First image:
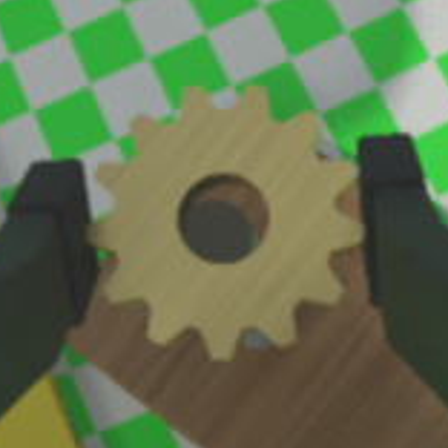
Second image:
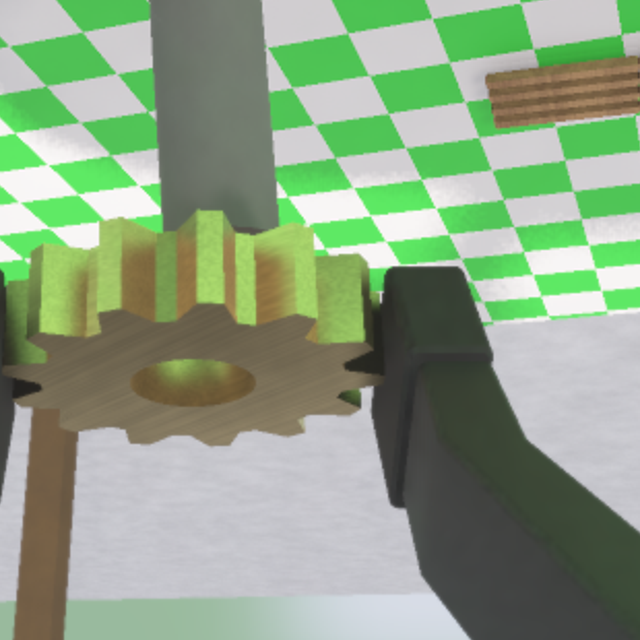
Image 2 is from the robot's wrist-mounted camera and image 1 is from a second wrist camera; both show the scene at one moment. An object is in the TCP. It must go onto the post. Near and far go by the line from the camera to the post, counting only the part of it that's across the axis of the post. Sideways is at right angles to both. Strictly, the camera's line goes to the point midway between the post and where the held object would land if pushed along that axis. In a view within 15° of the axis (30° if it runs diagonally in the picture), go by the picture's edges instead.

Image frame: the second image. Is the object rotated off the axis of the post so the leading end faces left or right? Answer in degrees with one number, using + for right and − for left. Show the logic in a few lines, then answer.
Leading end at (192, 301)
10 mm back along its center line: (192, 384)
If it were straight, that would be at (198, 388)
The difference has a component of 4.6 px left
At about 9.19 px/mm, that's 4.6 / 9.19 = 0.5 mm
Its tail end leans asin(0.5 / 10) = 3° that way, so its leading end points right
So: 3
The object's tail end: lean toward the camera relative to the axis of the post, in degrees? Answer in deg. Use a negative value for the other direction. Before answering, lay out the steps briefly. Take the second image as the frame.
If it were straight, the object would be seen about 74° from end-on
It's seen about 65° from end-on
Its tail end leans 74 - 65 = 9° toward the camera, so its leading end points away from the camera
So: 9
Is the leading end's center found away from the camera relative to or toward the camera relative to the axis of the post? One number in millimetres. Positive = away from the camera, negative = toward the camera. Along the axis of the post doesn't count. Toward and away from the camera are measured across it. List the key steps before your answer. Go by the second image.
The second image: leading end at (192, 301), post at (222, 246)
The first image: leading end at (228, 227), post at (211, 238)
Let g be the gap along the axis, d the offset away from the second image's camera, and s the offset to the right in the second image
s ≈ -3.8 mm
In the second image it looks 5.8 mm out along the axis: 0.95 g + 0.32 d = 5.8
In the first image it looks 0.1 mm out along the axis: 0.32 g + 0.86 d + 0.4 s = 0.1
Solving: g = 6.3 mm, d = -0.4 mm
So: -0.4
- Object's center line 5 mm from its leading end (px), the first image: (226, 223)
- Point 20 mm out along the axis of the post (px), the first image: (188, 200)
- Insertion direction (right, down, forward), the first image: [0.22, 0.47, 0.86]
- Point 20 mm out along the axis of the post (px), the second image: (234, 420)
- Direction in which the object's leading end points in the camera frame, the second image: [0.00, -0.92, 0.40]
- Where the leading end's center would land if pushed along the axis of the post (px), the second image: (189, 247)
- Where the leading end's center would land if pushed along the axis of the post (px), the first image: (234, 238)
